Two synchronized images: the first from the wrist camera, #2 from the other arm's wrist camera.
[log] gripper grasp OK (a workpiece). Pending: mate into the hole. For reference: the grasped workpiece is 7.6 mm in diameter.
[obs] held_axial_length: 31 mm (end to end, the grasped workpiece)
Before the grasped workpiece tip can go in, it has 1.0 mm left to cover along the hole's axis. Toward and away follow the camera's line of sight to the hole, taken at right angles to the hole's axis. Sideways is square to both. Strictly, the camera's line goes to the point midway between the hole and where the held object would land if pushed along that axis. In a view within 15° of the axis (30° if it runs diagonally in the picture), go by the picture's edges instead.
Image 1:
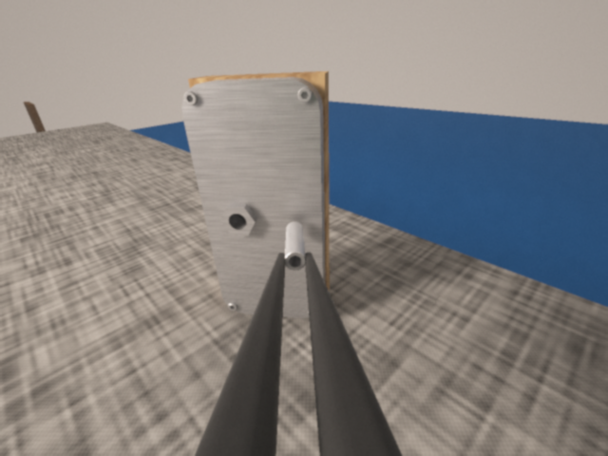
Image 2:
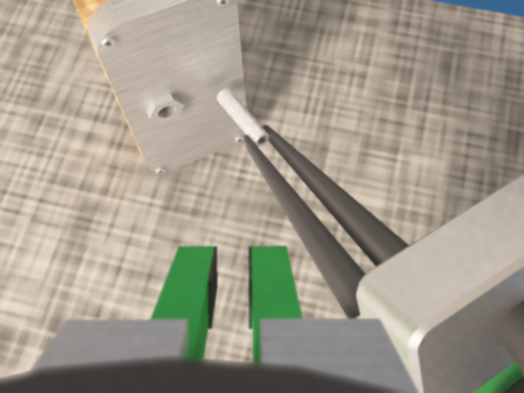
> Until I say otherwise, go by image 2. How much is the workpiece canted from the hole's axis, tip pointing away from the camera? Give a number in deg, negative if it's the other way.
7
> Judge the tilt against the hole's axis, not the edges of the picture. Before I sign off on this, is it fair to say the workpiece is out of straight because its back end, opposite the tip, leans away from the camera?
No
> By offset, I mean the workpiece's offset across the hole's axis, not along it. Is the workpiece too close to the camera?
No.
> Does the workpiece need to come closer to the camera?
Yes.
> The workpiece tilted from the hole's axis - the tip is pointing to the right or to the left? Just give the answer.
left
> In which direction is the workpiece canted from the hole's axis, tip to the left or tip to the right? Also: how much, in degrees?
11° left
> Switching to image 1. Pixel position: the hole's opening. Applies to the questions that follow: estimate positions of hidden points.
(237, 221)
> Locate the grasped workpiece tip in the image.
(294, 229)
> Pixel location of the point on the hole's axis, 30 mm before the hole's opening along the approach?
(211, 258)
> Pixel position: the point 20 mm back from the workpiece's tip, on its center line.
(295, 248)
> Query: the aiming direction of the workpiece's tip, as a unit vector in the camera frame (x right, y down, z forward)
[-0.03, -0.36, 0.93]
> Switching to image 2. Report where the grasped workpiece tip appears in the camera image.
(224, 95)
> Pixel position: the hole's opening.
(167, 111)
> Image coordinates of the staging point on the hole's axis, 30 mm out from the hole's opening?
(191, 167)
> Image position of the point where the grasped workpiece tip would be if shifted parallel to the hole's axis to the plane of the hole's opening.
(223, 93)
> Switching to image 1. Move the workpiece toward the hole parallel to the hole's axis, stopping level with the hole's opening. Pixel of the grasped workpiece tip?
(295, 228)
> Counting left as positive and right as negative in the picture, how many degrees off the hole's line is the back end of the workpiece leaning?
-5°
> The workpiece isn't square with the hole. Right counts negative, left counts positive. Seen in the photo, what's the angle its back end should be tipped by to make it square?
5°
